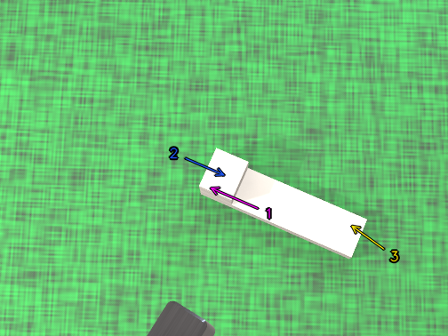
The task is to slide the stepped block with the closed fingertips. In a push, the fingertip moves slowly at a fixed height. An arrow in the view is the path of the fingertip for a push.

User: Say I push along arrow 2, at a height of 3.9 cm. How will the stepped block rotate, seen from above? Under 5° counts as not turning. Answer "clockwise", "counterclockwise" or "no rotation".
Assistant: no rotation
